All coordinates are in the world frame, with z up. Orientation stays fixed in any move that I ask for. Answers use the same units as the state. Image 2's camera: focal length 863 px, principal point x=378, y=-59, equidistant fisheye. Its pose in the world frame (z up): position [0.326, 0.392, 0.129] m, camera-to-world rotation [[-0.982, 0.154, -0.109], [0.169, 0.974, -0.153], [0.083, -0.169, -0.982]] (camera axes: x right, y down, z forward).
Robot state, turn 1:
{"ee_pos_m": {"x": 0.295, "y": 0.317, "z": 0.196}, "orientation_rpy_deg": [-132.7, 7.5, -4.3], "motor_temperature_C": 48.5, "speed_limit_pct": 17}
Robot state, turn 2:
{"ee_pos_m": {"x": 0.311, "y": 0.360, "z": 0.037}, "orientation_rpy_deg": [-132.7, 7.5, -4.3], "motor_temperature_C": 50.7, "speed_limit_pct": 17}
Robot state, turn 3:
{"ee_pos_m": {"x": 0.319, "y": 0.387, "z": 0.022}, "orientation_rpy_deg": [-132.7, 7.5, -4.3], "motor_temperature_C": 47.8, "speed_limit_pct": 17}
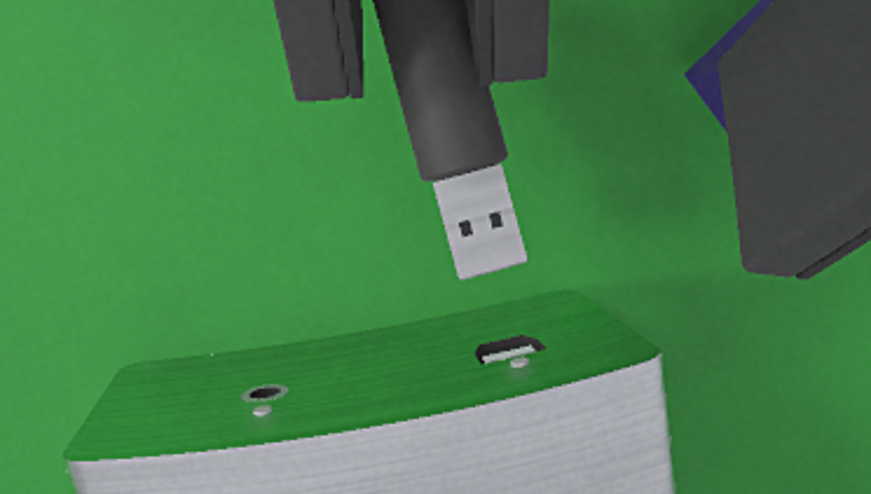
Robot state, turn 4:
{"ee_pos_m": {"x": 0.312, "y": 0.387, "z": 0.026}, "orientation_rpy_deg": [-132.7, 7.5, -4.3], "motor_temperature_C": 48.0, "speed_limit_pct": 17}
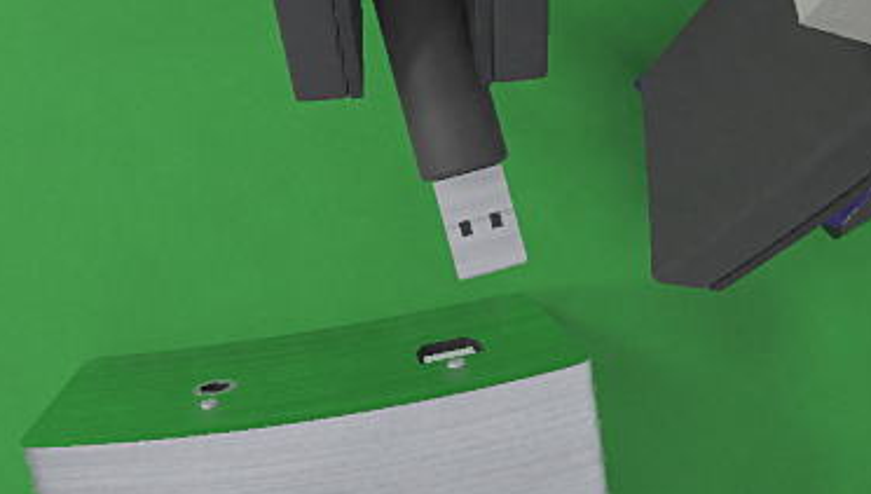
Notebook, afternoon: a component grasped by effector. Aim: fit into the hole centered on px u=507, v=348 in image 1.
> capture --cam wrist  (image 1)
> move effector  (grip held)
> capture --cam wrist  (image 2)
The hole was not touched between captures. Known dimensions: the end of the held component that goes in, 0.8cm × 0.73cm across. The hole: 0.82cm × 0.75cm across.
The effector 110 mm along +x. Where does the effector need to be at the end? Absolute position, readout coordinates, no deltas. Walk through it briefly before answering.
Now at {"x": 0.312, "y": 0.387, "z": 0.026}
Move by {"x": 0.110, "y": 0.000, "z": 0.000}
x: 0.312 + 0.110 = 0.422
y: 0.387 + 0.000 = 0.387
z: 0.026 + 0.000 = 0.026
Final answer: {"x": 0.422, "y": 0.387, "z": 0.026}
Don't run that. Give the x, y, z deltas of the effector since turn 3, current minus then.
{"x": -0.007, "y": 0.000, "z": 0.004}
